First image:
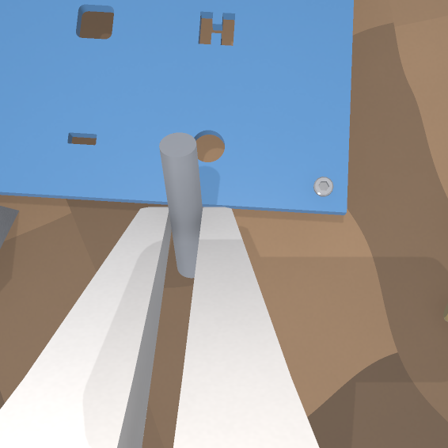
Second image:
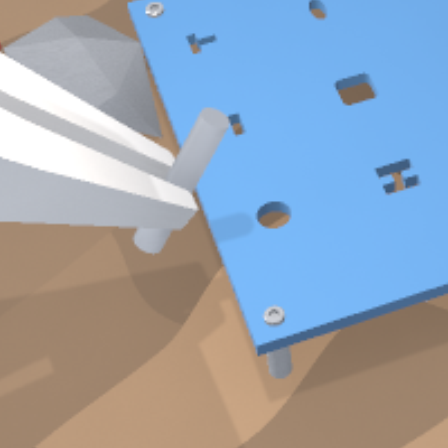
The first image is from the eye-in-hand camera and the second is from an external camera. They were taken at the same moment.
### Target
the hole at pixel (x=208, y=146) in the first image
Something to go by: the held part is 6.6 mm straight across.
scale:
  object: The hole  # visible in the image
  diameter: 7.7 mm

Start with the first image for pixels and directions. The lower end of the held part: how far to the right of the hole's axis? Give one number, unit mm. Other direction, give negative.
-3
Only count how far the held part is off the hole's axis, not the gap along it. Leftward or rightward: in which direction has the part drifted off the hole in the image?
Leftward
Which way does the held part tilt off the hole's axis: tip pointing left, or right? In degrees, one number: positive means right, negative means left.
1
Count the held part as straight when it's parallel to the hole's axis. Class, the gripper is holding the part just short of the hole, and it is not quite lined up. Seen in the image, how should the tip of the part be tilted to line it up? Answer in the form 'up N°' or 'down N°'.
up 32°
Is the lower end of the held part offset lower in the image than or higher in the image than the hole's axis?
Lower
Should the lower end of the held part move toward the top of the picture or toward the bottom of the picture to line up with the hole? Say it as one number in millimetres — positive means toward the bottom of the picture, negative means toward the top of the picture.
-28
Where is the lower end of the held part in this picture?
(192, 265)
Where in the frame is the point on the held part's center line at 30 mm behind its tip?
(180, 165)
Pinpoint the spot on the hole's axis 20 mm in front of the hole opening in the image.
(202, 117)
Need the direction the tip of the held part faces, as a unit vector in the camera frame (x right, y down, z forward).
[0.01, 0.67, 0.74]
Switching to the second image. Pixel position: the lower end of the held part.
(147, 242)
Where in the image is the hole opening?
(273, 214)
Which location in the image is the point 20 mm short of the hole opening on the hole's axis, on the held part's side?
(266, 152)
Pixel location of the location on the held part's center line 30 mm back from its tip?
(205, 136)
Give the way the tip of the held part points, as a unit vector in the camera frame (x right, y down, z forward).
[-0.46, 0.82, 0.33]
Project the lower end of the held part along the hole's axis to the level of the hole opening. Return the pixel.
(148, 248)
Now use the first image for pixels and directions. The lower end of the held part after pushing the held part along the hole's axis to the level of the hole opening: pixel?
(193, 266)
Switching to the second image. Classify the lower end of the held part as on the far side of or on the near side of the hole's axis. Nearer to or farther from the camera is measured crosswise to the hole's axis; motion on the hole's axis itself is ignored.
Near side
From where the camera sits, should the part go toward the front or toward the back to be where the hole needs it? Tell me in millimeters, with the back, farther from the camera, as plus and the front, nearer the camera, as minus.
+3 mm
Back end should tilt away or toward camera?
toward
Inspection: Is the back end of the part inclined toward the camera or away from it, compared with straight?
The back end is inclined 9° away from the camera.
